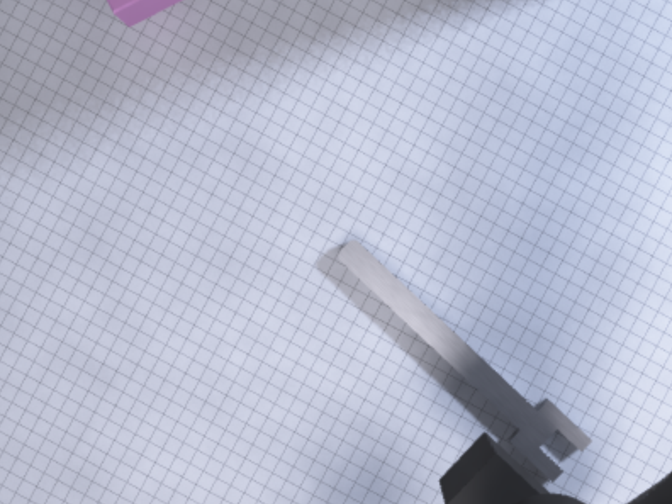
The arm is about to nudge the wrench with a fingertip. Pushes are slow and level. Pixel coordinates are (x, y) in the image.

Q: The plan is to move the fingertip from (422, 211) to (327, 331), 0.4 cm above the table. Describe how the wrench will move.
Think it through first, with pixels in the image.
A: In the image, it goes mostly down.
The center of mass is at (468, 363).
The push's line passes left of the center of mass.
Pushing down, left of the center of mass, turns it counterclockwise.
Answer: It slides, and turns counterclockwise by about 30° (seen from above).
